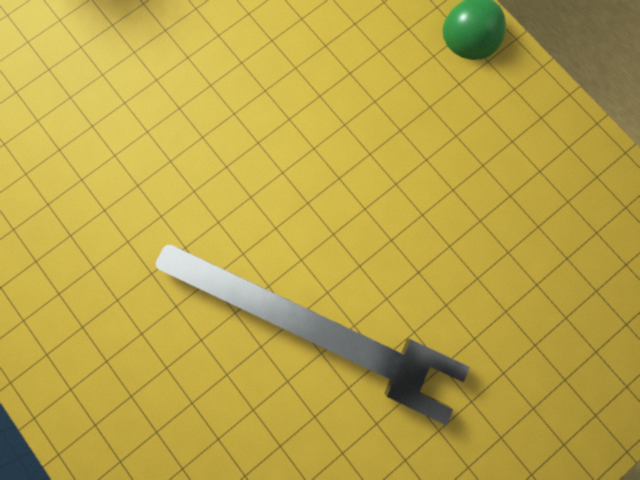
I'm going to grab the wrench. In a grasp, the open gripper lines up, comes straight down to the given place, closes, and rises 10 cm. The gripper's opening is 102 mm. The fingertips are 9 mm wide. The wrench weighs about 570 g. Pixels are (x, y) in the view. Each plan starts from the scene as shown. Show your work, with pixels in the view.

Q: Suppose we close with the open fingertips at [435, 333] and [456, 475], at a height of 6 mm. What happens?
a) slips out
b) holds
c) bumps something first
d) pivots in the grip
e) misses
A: Way in: clear.
The fingers overlap it by 6 mm from their tips.
Width at the pads: 20 mm
Once gripped, the pads press on it about 20° from head-on.
Weight: about 570 g
Center of mass: [319, 329], 101 mm horizontally from the middle of where it's gripped
That's more twist than the pads can resist.
Answer: d

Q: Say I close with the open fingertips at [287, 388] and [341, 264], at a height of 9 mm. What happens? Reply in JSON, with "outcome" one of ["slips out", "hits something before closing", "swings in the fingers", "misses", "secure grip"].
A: Way in: clear.
The fingers overlap it by 3 mm from their tips.
Width at the pads: 20 mm
Once gripped, the pads press on it head-on.
Weight: about 570 g
Center of mass: [319, 329], 4 mm horizontally from the middle of where it's gripped
The pads can hold that.
Answer: {"outcome": "secure grip"}

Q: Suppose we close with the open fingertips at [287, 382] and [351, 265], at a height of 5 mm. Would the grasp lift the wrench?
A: Way in: clear.
The fingers overlap it by 7 mm from their tips.
Width at the pads: 21 mm
Once gripped, the pads press on it head-on.
Weight: about 570 g
Center of mass: [319, 329], 2 mm horizontally from the middle of where it's gripped
The pads can hold that.
Answer: Yes.

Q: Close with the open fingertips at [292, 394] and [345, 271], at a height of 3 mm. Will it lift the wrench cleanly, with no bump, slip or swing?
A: Way in: clear.
The fingers overlap it by 9 mm from their tips.
Width at the pads: 20 mm
Once gripped, the pads press on it head-on.
Weight: about 570 g
Center of mass: [319, 329], 1 mm horizontally from the middle of where it's gripped
The pads can hold that.
Answer: Yes.

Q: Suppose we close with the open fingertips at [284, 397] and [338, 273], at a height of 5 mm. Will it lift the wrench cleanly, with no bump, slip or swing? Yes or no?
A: Way in: clear.
The fingers overlap it by 7 mm from their tips.
Width at the pads: 20 mm
Once gripped, the pads press on it head-on.
Weight: about 570 g
Center of mass: [319, 329], 4 mm horizontally from the middle of where it's gripped
The pads can hold that.
Answer: Yes
